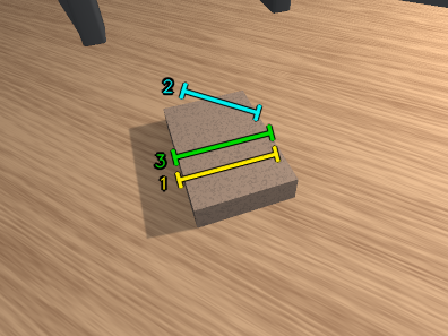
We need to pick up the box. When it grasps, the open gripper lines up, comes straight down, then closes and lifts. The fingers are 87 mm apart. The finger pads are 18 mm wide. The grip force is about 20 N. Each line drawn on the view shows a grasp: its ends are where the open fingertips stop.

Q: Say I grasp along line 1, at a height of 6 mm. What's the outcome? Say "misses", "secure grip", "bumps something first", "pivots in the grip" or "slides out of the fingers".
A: secure grip
